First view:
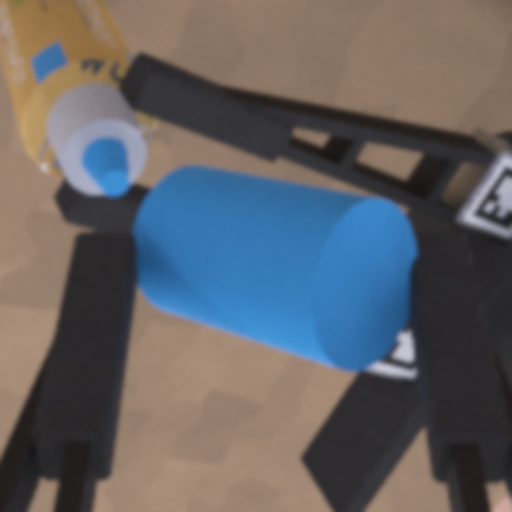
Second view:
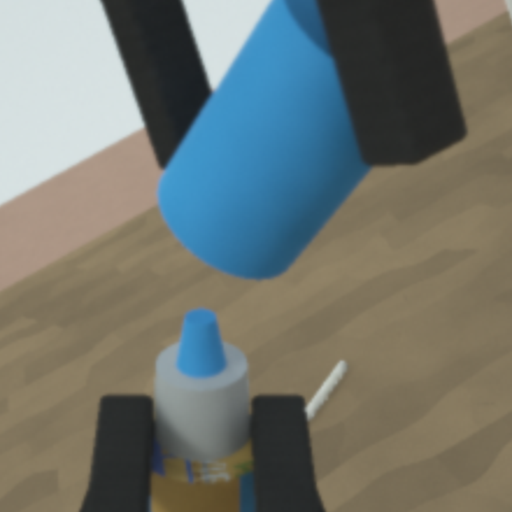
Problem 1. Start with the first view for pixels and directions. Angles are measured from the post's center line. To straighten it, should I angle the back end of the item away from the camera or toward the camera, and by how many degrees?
Away from the camera, 5.4 degrees
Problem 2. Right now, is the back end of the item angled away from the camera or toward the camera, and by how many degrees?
Toward the camera, 5.4 degrees
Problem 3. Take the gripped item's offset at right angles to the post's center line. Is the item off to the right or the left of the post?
It's off to the right.
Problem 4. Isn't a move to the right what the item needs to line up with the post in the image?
No
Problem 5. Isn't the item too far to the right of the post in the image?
Yes
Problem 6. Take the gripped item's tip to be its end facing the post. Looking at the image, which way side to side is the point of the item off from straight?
Left
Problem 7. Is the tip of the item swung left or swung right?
It's swung left.
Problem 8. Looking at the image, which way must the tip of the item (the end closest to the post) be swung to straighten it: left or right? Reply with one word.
right
